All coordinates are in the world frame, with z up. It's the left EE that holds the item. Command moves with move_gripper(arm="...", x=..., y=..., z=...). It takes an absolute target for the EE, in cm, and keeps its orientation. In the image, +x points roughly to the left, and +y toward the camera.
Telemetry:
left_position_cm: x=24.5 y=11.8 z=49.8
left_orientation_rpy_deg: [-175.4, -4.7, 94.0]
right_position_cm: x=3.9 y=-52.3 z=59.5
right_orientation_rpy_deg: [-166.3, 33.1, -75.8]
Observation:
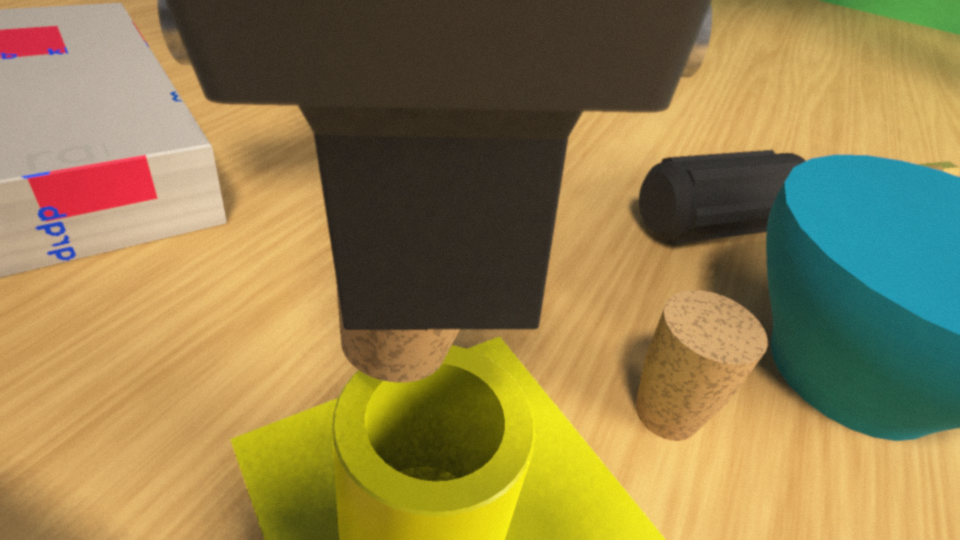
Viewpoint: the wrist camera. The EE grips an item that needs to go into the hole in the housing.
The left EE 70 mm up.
move_gripper(arm="left", x=24.5, y=11.8, z=56.8)
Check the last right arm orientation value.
[-166.3, 33.1, -75.8]
